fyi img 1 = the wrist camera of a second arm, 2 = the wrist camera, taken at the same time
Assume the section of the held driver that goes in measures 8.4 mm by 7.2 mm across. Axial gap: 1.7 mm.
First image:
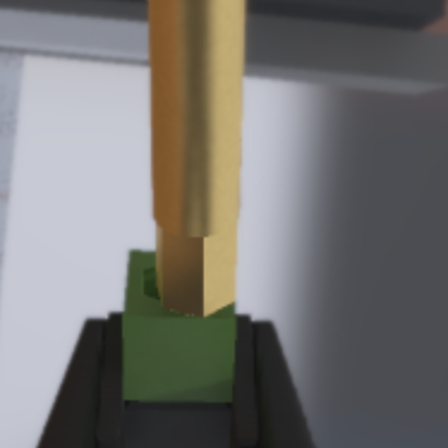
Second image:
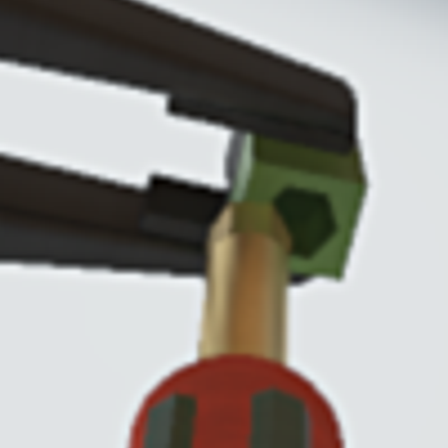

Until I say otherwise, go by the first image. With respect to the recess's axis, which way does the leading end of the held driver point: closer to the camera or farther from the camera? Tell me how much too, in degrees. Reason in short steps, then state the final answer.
Leading end at [195, 295]
20 mm back along its center line: [196, 119]
If it were straight, that would be at [200, 114]
The difference has a component of 4.9 px closer to the camera
At about 4.69 px/mm, that's 4.9 / 4.69 = 1.0 mm
Its tail end leans asin(1.0 / 20) = 3° that way, so its leading end points farther from the camera
Answer: 3° farther
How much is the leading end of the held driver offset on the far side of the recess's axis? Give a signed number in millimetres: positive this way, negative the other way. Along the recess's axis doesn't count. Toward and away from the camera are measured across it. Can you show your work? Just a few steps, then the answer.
The first image: leading end at [195, 295], recess at [180, 282]
The second image: leading end at [250, 233], recess at [298, 222]
Let g be the gap along the axis, d the offset away from the first image's camera, and s the offset to the right in the first image
s ≈ 1.6 mm
In the first image it looks -1.3 mm out along the axis: 0.83 g + 0.56 d = -1.3
In the second image it looks -5.1 mm across the axis (right is positive): 0.94 d - 0.34 s = -5.1
Solving: g = 1.7 mm, d = -4.8 mm
Answer: -4.8
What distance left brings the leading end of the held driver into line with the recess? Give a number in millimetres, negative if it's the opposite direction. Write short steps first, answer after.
Leading end at [195, 295], recess at [180, 282]
Gap along the axis ≈ 1.7 mm
Pushed straight in, it lands at [195, 309]
Its miss has a component of 15.7 px right
Scale that way ≈ 9.75 px/mm
Offset = 15.7 / 9.75 = 1.6 mm
Answer: 1.6
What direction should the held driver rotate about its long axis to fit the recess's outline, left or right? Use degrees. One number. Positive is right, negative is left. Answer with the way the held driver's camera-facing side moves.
-10
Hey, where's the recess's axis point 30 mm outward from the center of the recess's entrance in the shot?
[184, 10]
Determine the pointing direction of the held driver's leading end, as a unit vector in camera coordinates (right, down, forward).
[0.01, 0.90, 0.44]
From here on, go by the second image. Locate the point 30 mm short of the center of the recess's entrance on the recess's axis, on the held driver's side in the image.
[312, 352]
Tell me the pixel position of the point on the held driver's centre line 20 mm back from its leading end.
[245, 311]
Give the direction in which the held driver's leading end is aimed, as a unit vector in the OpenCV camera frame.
[0.07, -0.41, 0.91]
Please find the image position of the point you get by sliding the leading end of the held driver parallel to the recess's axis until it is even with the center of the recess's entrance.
[249, 226]
